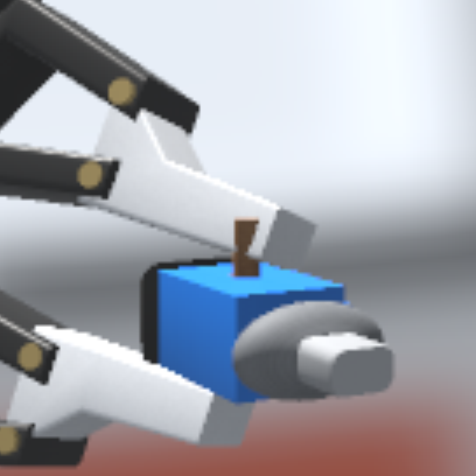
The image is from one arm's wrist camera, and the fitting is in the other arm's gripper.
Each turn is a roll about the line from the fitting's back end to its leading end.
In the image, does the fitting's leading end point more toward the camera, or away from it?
Toward
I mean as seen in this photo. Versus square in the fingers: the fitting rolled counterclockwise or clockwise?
Counterclockwise
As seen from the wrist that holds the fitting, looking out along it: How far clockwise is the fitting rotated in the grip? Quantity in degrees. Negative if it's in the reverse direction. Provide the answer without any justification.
21
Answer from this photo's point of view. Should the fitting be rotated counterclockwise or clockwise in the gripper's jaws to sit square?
Clockwise
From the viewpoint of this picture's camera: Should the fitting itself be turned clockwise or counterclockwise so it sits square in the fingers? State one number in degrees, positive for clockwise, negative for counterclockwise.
21
